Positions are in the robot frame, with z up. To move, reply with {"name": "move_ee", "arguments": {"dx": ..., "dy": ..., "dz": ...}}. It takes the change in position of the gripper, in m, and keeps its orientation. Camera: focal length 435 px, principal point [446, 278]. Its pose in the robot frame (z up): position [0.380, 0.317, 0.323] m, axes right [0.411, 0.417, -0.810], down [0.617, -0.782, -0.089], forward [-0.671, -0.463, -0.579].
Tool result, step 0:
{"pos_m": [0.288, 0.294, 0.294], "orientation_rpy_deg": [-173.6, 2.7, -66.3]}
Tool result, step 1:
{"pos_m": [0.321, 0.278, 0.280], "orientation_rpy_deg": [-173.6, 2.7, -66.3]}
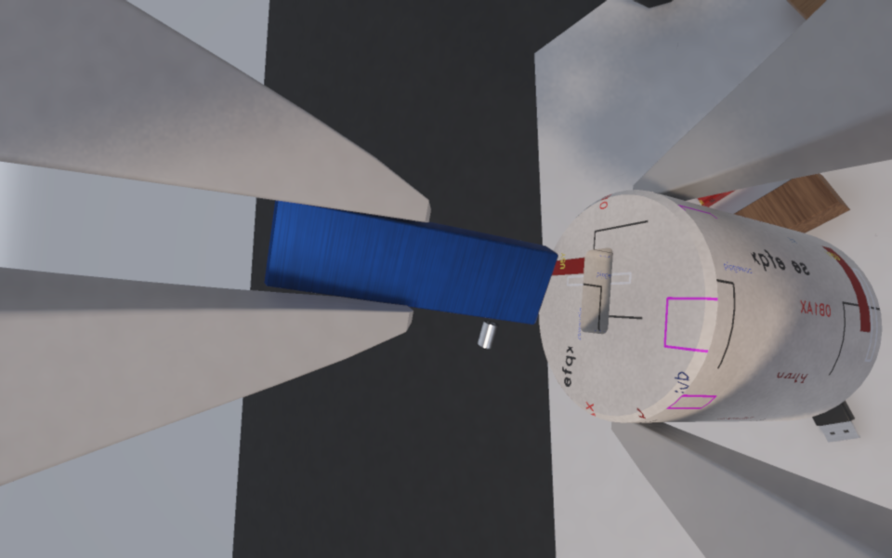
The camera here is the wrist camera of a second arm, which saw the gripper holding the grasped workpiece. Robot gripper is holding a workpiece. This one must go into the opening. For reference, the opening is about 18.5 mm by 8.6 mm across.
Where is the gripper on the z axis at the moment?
0.280 m

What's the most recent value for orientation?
[-173.6, 2.7, -66.3]

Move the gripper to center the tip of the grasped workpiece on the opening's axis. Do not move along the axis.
{"name": "move_ee", "arguments": {"dx": 0.002, "dy": 0.002, "dz": 0.001}}

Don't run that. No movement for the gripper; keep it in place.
{"name": "move_ee", "arguments": {"dx": 0.000, "dy": 0.000, "dz": 0.000}}
